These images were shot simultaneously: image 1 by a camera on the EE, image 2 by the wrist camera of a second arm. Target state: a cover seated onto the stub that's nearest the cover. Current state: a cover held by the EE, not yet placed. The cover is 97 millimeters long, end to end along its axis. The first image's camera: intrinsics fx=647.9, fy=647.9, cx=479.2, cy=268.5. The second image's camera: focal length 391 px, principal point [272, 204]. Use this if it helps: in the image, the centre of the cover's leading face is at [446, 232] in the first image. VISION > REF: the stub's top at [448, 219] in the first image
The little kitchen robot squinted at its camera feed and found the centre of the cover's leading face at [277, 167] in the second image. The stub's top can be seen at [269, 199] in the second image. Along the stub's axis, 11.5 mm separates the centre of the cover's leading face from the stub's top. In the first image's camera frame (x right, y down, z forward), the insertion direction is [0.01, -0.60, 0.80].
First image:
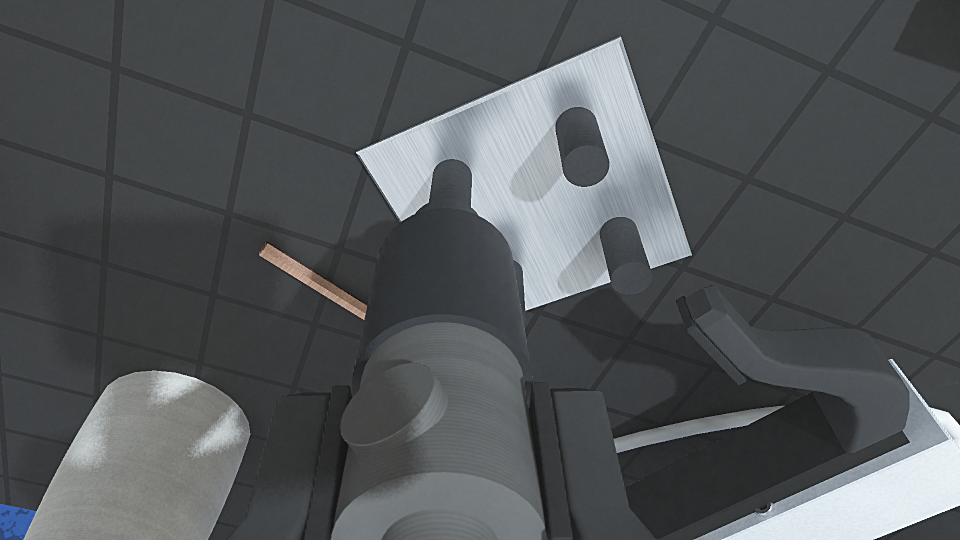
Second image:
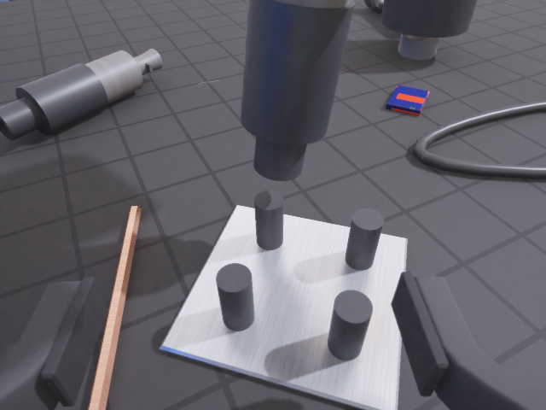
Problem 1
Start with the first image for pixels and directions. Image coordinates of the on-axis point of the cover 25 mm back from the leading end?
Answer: [445, 295]
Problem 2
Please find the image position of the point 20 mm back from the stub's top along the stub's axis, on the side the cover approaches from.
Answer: [443, 272]
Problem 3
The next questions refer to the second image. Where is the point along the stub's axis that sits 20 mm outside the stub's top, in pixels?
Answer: [267, 150]
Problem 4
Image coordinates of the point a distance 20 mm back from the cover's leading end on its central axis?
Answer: [285, 110]
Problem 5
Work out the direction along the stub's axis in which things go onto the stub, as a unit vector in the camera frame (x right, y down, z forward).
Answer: [0.01, 0.74, 0.68]
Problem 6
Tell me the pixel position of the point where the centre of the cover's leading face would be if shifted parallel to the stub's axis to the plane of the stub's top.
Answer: [277, 194]
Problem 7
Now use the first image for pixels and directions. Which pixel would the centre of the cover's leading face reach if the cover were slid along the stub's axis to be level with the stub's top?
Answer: [449, 204]
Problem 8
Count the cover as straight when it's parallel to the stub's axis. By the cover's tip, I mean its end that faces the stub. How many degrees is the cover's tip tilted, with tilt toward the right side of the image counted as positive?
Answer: -2°
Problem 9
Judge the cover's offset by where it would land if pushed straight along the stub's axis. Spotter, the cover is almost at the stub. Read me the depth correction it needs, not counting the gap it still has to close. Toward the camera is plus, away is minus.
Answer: -4 mm
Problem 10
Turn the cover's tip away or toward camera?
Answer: toward
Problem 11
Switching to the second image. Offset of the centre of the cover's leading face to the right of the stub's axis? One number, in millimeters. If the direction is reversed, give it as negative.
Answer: 3
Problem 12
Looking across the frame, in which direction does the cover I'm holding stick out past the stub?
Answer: To the right.
